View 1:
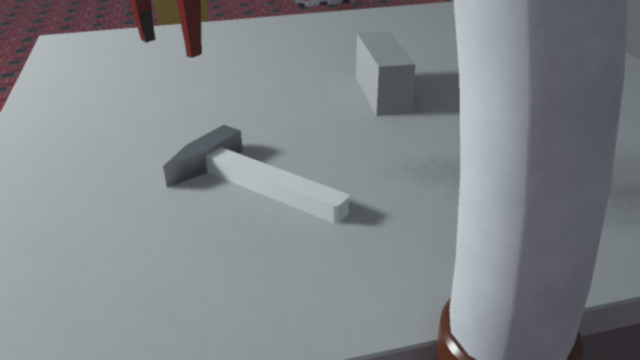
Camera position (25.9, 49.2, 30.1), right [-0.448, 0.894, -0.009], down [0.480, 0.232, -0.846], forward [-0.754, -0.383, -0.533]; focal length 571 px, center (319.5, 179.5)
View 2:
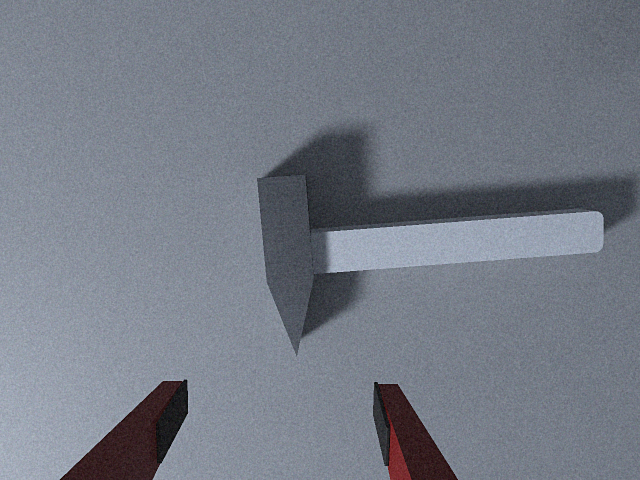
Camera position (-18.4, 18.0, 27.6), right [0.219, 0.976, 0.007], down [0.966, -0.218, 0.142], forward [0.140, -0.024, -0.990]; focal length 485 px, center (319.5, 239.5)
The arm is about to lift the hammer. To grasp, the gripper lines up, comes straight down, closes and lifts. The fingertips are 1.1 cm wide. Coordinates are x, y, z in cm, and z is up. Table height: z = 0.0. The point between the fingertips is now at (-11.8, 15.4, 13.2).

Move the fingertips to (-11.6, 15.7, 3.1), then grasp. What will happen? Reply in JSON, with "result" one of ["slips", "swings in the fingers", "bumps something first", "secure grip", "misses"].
{"result": "misses"}
